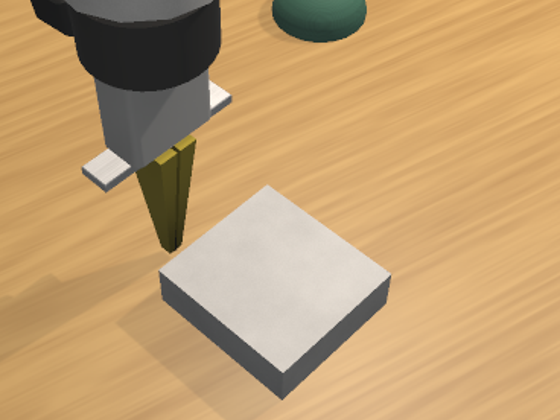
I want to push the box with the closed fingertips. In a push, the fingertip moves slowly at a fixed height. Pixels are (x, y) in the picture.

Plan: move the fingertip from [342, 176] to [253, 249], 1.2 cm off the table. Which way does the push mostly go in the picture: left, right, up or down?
left

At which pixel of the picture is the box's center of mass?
[274, 287]

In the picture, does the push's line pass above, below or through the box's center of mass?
Above it

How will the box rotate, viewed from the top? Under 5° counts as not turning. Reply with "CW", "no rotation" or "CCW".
CCW
